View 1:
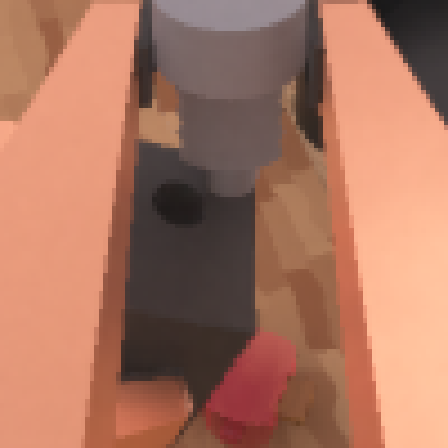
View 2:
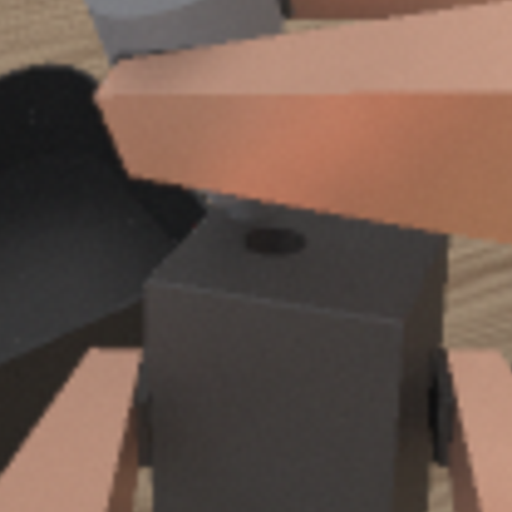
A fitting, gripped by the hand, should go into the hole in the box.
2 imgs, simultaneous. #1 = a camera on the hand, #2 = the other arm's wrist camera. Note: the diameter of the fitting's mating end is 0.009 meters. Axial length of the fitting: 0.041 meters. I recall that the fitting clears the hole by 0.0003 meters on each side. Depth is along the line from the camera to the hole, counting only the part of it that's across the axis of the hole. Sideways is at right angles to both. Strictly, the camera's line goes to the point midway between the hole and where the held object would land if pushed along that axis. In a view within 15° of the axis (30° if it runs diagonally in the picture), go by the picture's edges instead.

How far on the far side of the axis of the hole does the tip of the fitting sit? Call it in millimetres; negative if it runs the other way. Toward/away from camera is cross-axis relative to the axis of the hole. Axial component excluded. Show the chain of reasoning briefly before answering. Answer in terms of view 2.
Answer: View 2: tip at (254, 202), hole at (274, 241)
View 1: tip at (230, 181), hole at (179, 204)
Let g be the gap along the axis, d the offset away from view 2's camera, and s the offset to the right in view 2
s ≈ -2.9 mm
In view 2 it looks 5.8 mm out along the axis: 0.91 g + 0.42 d = 5.8
In view 1 it looks 6.1 mm across the axis (right is positive): 0.79 d + 0.61 s = 6.1
Solving: g = 1.8 mm, d = 10.0 mm
Final answer: 10.0
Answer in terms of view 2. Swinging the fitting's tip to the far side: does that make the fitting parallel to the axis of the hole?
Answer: no
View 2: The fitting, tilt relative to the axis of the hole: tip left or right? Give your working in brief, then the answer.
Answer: Tip at (254, 202)
30 mm back along its center line: (194, 33)
If it were straight, that would be at (256, 6)
The difference has a component of 60.9 px left
At about 7.14 px/mm, that's 60.9 / 7.14 = 8.5 mm
Its back end leans asin(8.5 / 30) = 16° that way, so its tip points right
Final answer: right
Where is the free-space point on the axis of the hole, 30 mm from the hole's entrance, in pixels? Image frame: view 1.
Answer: (235, 97)
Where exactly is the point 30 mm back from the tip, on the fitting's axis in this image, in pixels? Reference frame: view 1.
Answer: (229, 43)
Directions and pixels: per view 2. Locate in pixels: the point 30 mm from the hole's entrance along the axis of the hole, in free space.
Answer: (277, 37)
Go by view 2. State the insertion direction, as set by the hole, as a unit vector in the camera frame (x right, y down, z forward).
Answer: [-0.02, 0.95, 0.32]
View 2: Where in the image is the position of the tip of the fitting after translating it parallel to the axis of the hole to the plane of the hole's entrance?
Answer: (254, 212)
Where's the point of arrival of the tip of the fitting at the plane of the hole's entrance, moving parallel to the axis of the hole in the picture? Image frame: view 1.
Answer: (227, 186)
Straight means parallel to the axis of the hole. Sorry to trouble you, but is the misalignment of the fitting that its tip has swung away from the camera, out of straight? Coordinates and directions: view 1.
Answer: No
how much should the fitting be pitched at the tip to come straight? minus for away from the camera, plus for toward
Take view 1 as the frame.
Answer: -4°
